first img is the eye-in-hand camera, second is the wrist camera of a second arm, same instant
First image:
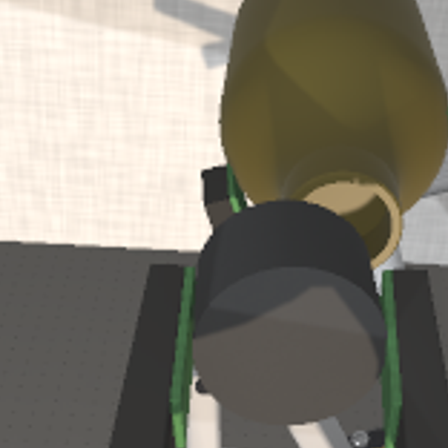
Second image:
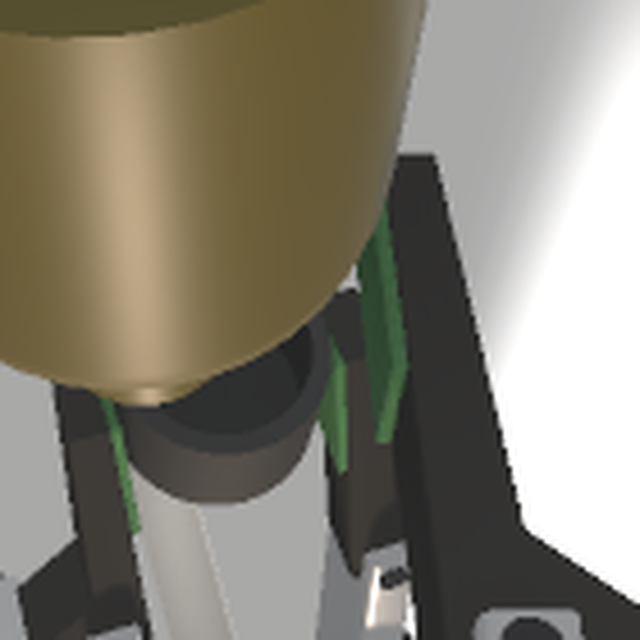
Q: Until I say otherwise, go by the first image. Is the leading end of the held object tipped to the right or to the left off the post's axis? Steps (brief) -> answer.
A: Leading end at (284, 276)
10 mm back along its center line: (287, 314)
If it were straight, that would be at (283, 314)
The difference has a component of 4.4 px to the right
At about 7.11 px/mm, that's 4.4 / 7.11 = 0.6 mm
Its back end leans asin(0.6 / 10) = 3° that way, so its leading end points to the left
Answer: left
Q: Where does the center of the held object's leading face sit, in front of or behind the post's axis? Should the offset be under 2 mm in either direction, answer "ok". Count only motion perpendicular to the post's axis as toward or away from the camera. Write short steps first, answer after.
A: Leading end at (284, 276), post at (342, 227)
Gap along the axis ≈ 16.8 mm
Pushed straight on, it lands at (285, 221)
Its miss has a component of 7.3 px toward the viewer
Scale that way ≈ 5.32 px/mm
Offset = 7.3 / 5.32 = 1.4 mm
Answer: ok
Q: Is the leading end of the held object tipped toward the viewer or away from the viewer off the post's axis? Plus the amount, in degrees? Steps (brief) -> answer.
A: Leading end at (284, 276)
10 mm back along its center line: (287, 314)
If it were straight, that would be at (283, 314)
The difference has a component of 0.1 px away from the viewer
At about 5.88 px/mm, that's 0.1 / 5.88 = 0.0 mm
Its back end leans asin(0.0 / 10) = 0° that way
Answer: 0 degrees
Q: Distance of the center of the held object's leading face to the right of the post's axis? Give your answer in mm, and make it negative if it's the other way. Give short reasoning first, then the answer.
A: Leading end at (284, 276), post at (342, 227)
Gap along the axis ≈ 16.8 mm
Pushed straight on, it lands at (285, 221)
Its miss has a component of 56.4 px to the left
Scale that way ≈ 6.1 px/mm
Offset = 56.4 / 6.1 = 9.2 mm
Answer: -9.2
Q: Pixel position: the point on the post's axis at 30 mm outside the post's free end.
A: (350, 334)
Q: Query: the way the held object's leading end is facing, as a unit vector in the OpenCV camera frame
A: [-0.07, -0.51, 0.86]
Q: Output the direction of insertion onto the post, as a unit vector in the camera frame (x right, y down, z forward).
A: [-0.01, -0.51, 0.86]
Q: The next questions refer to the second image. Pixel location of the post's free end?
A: (143, 317)
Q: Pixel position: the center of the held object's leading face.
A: (222, 347)
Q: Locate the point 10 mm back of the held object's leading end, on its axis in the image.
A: (217, 379)
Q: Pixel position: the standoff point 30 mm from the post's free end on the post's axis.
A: (152, 415)
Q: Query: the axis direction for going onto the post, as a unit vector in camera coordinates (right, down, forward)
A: [-0.02, -0.52, -0.85]
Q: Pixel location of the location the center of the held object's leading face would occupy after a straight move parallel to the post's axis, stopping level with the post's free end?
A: (223, 287)
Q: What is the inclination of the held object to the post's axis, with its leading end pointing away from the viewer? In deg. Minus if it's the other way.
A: 1
